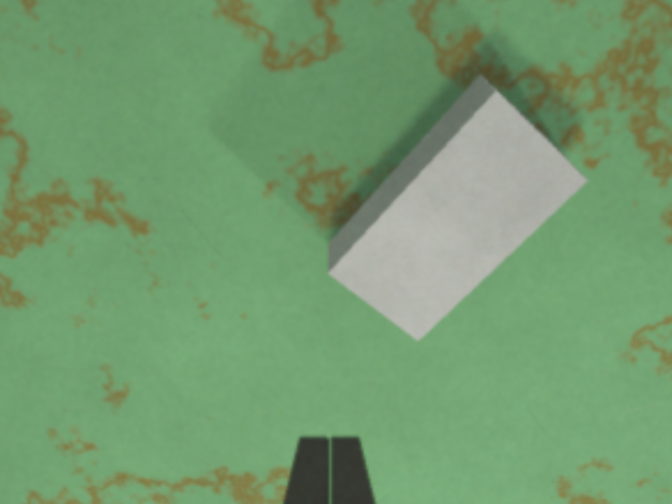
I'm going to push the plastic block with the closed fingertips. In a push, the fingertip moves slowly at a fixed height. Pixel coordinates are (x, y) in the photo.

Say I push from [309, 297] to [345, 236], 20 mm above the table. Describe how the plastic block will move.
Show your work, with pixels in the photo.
In the photo, it goes mostly up.
The center of mass is at [447, 214]. Projected to the push's height, it's at [449, 218].
The push's line passes left of the center of mass.
Pushing up, left of the center of mass, turns it clockwise.
Answer: It slides, and turns clockwise by about 15° (seen from above).
